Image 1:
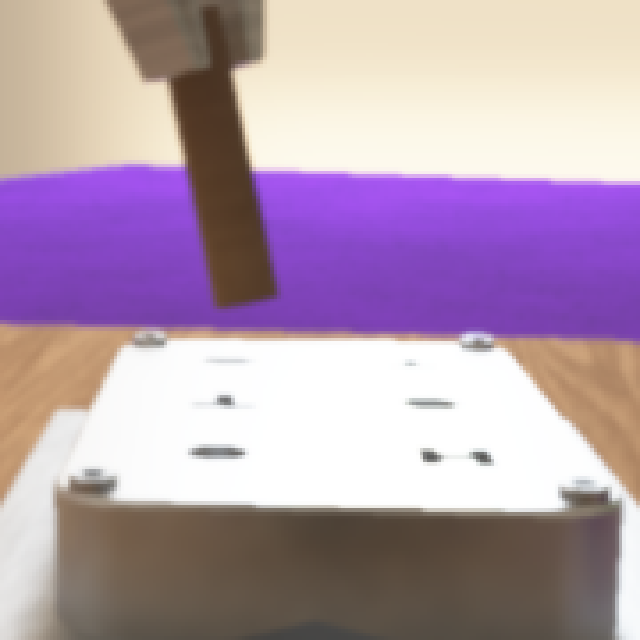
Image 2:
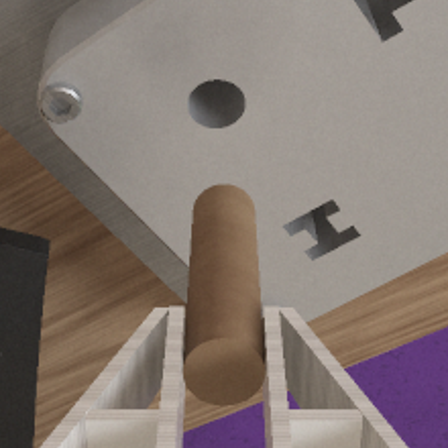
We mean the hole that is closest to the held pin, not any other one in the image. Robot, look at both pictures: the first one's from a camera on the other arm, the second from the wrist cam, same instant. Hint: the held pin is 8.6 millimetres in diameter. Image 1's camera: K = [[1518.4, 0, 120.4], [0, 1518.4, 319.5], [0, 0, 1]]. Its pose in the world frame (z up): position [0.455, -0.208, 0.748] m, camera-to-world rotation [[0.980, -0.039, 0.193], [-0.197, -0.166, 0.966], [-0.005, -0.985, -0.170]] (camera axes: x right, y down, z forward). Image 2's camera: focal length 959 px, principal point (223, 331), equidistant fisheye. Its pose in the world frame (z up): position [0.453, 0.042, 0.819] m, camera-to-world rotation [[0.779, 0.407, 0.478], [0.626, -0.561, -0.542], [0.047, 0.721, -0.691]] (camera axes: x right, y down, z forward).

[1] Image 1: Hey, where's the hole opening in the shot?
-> (218, 452)
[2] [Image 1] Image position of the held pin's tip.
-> (247, 302)
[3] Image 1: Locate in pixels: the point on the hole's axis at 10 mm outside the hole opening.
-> (218, 379)
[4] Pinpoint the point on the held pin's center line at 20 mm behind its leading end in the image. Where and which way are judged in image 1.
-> (215, 152)
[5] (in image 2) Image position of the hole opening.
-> (216, 104)
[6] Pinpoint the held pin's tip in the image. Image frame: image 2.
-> (223, 212)
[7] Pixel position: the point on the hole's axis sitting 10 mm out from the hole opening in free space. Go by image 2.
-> (219, 141)
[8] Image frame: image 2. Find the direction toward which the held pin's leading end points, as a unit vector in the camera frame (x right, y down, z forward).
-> [0.00, -0.54, 0.84]
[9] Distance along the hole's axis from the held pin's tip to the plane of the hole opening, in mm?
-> 21 mm
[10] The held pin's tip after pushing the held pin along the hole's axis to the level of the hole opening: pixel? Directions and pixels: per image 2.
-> (217, 128)
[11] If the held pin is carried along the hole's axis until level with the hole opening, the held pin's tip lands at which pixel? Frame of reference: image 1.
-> (245, 457)
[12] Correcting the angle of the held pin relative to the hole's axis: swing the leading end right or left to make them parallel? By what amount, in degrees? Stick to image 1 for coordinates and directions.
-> 12.3 deg left
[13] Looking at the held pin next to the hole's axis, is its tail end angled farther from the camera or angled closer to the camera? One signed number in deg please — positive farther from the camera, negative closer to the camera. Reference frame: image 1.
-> 5.6
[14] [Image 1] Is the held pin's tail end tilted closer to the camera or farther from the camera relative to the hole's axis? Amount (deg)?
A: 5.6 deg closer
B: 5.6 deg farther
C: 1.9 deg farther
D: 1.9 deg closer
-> B
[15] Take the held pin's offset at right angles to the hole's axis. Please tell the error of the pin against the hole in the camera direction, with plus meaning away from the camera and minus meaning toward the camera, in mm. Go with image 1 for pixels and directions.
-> -2 mm
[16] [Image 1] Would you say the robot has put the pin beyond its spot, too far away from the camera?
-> No
